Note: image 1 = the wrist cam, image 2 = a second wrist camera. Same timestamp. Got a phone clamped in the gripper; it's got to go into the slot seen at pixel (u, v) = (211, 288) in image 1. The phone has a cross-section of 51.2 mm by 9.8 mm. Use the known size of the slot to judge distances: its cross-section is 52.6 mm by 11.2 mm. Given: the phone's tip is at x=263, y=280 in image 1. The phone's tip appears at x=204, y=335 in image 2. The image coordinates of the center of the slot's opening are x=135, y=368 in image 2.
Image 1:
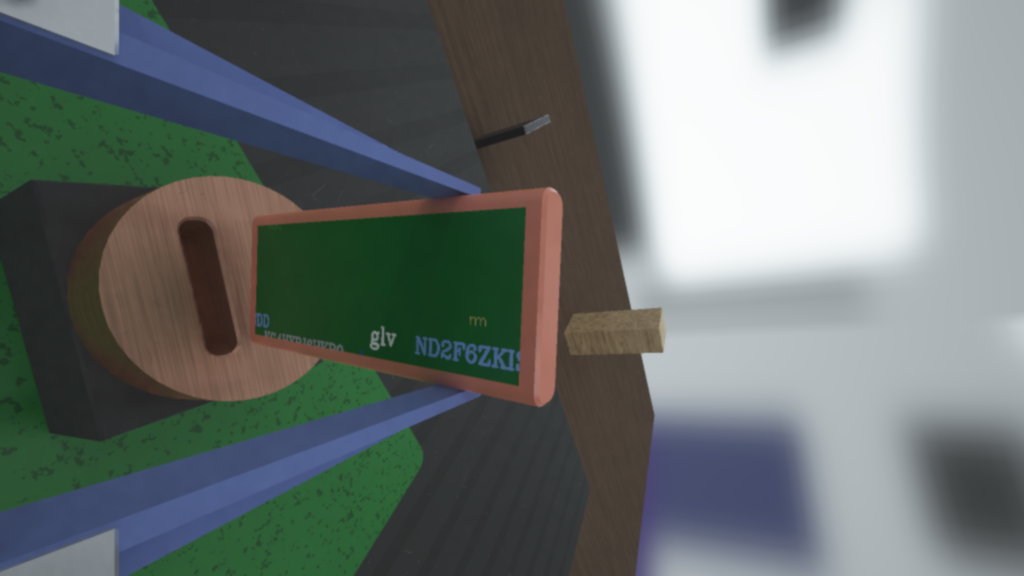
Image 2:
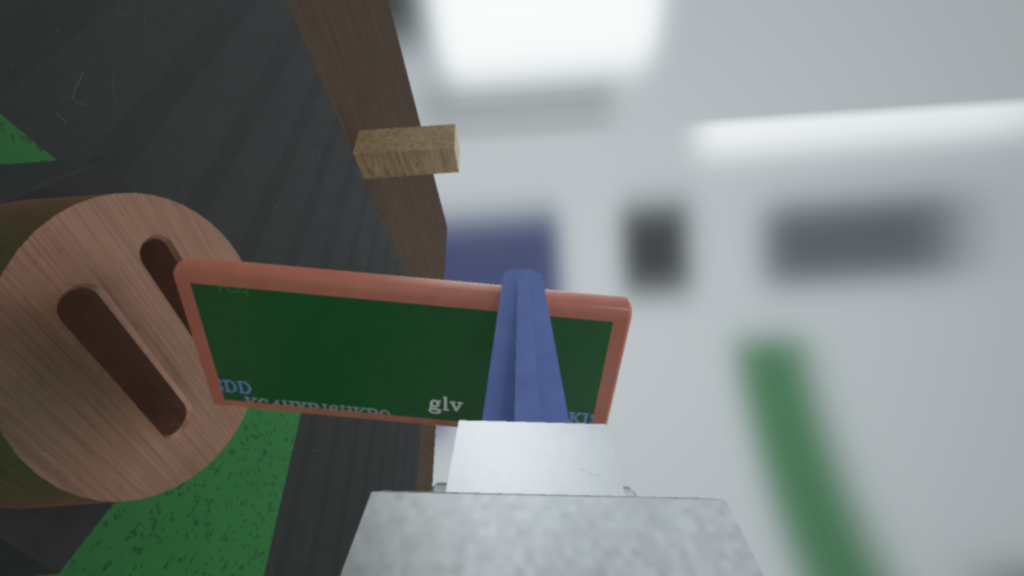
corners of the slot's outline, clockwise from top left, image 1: x=177, y=219, x=211, y=219, x=241, y=350, x=210, y=358
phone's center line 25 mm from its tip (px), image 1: x=299, y=282
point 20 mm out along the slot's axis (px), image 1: x=241, y=282
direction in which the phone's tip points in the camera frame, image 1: [-0.85, -0.05, 0.52]
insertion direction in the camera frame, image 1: [-0.89, 0.10, 0.45]
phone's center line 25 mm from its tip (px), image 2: x=284, y=342
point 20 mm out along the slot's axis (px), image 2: x=205, y=363
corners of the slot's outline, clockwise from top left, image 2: x=52, y=306, x=91, y=280, x=194, y=412, x=172, y=441
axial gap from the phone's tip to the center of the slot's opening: 12.1 mm
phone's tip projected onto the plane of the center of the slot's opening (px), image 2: x=165, y=338
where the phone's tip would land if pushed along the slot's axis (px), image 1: x=245, y=283
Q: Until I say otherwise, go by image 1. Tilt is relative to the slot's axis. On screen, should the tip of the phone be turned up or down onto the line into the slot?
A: down
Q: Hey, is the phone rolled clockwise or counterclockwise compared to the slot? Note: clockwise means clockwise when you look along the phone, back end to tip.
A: clockwise
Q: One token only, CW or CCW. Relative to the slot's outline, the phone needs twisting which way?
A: CCW
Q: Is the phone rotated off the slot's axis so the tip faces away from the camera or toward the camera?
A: away
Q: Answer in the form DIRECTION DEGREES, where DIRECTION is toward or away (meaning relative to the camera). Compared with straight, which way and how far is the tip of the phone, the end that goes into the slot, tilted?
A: away 6.0
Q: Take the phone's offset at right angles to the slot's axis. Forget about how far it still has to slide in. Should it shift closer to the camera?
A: Yes
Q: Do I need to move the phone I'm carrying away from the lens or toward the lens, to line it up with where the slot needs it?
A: I need to move it toward the lens.
